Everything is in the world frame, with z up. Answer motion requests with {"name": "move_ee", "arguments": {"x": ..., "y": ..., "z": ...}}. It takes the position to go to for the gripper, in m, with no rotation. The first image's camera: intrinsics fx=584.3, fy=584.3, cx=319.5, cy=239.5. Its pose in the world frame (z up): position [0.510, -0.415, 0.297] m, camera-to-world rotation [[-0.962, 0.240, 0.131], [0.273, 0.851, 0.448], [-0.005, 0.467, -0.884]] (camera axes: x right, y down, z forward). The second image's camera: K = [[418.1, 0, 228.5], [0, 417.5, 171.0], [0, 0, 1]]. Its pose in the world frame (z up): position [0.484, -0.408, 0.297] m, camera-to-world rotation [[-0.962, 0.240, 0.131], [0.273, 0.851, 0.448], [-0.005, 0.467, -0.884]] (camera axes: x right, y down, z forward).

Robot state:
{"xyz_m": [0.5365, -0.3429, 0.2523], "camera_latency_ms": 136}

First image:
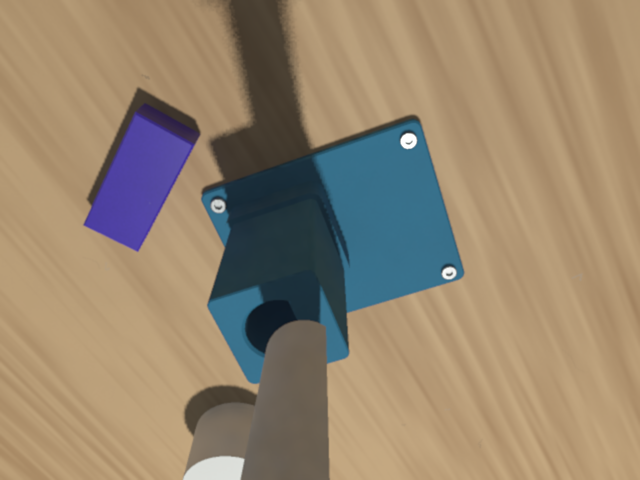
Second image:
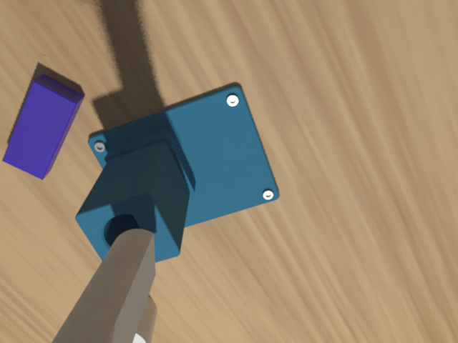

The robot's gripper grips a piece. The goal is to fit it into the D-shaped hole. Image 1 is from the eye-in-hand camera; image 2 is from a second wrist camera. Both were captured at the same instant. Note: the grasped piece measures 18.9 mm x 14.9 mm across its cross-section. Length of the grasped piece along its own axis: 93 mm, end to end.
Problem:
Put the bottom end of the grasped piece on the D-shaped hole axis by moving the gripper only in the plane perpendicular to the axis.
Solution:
{"name": "move_ee", "arguments": {"x": 0.5440, "y": -0.3422, "z": 0.2523}}
